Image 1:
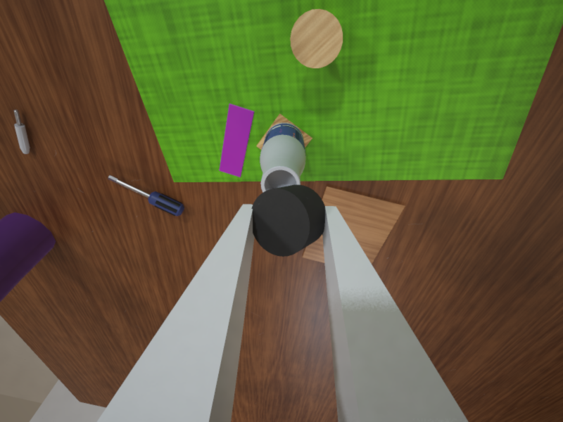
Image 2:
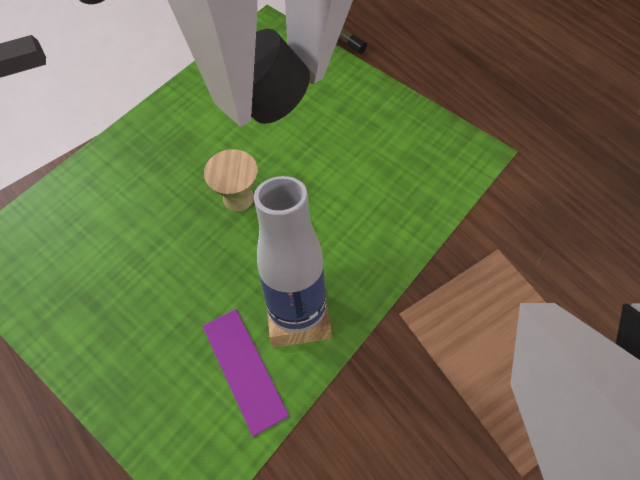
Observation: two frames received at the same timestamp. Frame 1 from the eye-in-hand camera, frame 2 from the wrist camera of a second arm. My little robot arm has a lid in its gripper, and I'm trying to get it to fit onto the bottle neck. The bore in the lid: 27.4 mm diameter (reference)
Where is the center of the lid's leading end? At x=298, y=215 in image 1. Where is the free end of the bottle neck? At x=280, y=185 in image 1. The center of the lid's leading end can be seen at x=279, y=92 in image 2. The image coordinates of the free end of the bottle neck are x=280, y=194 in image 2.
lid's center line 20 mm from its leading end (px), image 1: x=278, y=222
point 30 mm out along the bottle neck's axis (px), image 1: x=278, y=205
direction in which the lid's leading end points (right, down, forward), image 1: [0.50, -0.16, 0.85]
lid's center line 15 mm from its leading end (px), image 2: x=257, y=69
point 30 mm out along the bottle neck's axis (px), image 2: x=273, y=147
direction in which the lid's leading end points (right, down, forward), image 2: [0.55, 0.41, 0.73]
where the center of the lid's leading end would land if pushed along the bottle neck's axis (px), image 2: x=290, y=177
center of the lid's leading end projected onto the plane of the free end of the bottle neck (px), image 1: x=297, y=178
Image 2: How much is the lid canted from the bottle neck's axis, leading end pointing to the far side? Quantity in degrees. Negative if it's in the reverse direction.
5
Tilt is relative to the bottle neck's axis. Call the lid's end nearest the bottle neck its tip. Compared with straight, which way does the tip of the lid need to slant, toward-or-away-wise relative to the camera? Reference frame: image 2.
Toward the camera
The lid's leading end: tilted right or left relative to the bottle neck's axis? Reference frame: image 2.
right
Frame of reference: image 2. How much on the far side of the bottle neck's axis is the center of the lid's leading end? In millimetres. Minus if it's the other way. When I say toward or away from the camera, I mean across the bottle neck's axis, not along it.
10.7
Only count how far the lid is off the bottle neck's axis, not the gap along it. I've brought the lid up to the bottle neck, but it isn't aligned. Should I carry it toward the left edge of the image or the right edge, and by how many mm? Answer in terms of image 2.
The left edge, 5.8 mm
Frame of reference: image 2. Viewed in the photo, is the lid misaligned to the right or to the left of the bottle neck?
Right
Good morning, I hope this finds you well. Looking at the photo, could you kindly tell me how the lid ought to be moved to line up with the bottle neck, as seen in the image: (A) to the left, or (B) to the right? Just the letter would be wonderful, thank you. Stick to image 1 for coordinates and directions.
A
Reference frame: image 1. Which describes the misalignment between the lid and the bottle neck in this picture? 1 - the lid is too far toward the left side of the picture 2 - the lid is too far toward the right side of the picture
2
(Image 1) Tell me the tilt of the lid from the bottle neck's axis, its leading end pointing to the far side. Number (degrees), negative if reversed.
17
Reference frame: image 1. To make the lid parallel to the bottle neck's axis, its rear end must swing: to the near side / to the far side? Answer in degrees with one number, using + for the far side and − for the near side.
17
